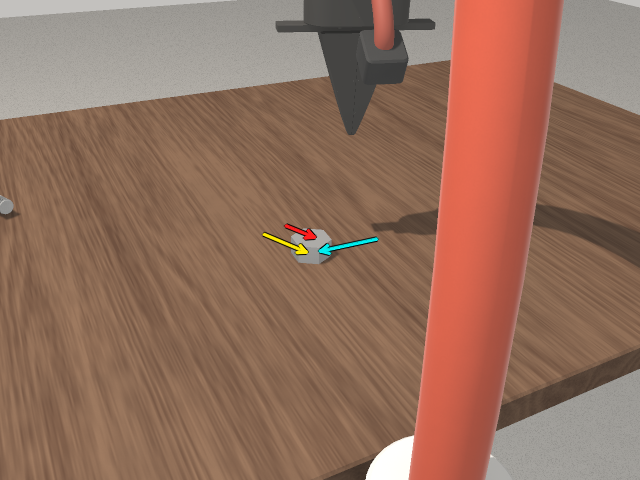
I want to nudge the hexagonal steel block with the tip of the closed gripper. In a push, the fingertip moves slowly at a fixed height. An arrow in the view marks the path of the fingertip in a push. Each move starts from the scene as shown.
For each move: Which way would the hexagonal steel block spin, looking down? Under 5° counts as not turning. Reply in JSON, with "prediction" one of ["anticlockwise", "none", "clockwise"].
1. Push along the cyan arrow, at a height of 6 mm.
{"prediction": "clockwise"}
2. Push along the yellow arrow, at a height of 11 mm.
{"prediction": "anticlockwise"}
